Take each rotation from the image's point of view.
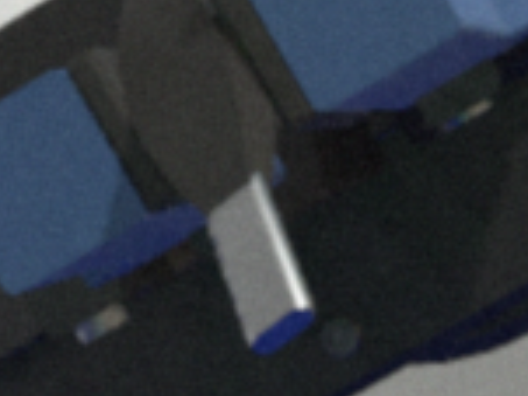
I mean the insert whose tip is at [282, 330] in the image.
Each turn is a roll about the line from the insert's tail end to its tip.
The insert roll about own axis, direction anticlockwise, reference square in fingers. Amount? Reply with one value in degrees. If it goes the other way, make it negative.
10.0
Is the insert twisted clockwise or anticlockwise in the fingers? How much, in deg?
Anticlockwise, 10.0 deg
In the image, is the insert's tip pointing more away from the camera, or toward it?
Toward
